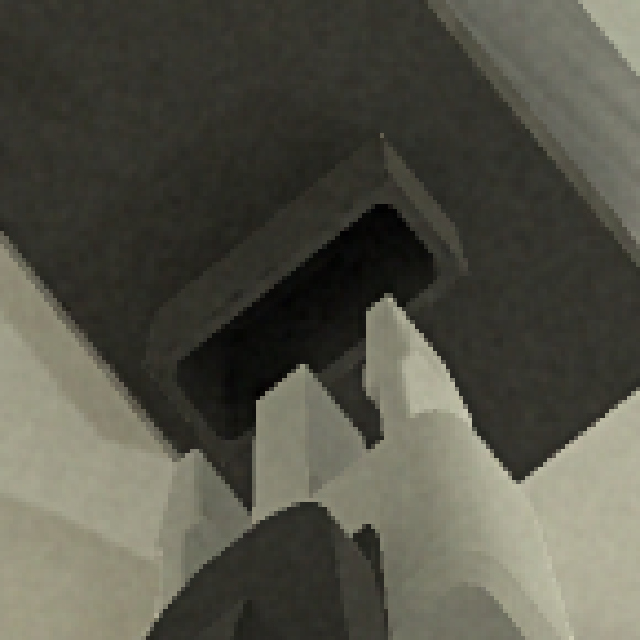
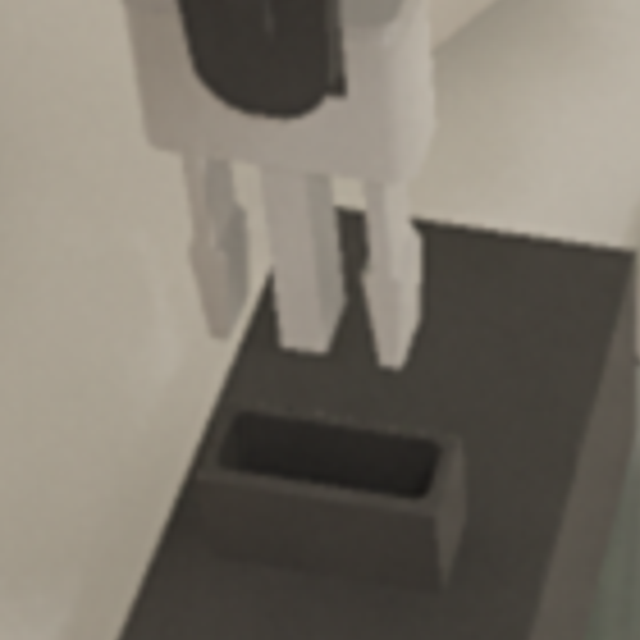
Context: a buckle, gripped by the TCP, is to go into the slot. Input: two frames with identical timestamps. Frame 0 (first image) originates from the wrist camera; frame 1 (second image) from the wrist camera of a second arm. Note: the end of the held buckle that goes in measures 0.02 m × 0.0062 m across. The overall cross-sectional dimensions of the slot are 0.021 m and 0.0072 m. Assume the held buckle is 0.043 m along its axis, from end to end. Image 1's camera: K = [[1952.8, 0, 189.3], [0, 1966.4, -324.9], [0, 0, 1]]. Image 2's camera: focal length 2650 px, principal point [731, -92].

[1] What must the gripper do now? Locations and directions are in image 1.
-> It's lined up and straight, so slide it straight in.
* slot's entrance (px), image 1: [306, 322]
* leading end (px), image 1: [309, 417]
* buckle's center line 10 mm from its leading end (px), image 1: [312, 480]
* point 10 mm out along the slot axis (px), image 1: [308, 370]
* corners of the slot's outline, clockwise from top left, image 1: [166, 371], [385, 196], [446, 272], [226, 447]
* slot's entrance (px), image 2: [329, 454]
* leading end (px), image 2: [314, 327]
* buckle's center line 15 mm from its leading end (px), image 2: [300, 214]
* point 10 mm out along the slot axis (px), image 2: [321, 387]
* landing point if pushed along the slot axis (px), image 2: [329, 454]
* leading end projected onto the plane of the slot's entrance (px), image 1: [306, 322]
